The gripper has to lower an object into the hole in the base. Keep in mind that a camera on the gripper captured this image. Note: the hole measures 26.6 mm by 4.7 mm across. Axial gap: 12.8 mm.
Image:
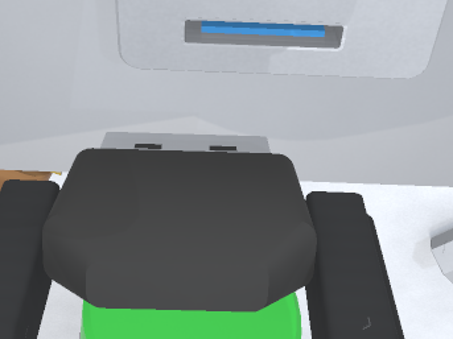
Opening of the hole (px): [263, 34]
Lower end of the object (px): [186, 145]
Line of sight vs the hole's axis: 34°
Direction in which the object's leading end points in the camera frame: [0.00, -0.24, 0.97]
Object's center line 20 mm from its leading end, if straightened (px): [178, 251]
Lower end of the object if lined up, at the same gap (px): [268, 82]
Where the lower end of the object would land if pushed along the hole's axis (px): [189, 94]

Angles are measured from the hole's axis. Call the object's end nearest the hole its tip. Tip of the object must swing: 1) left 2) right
2

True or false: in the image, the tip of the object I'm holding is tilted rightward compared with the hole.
False

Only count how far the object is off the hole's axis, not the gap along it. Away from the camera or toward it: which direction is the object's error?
Away from the camera.

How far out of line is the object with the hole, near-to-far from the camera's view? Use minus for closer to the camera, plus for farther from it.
+13 mm

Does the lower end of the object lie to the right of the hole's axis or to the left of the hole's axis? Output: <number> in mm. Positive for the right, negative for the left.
-13

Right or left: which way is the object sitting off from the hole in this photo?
left

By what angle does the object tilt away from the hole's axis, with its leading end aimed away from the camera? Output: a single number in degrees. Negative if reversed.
20

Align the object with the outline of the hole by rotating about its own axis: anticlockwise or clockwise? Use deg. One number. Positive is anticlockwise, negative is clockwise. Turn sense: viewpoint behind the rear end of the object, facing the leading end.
0
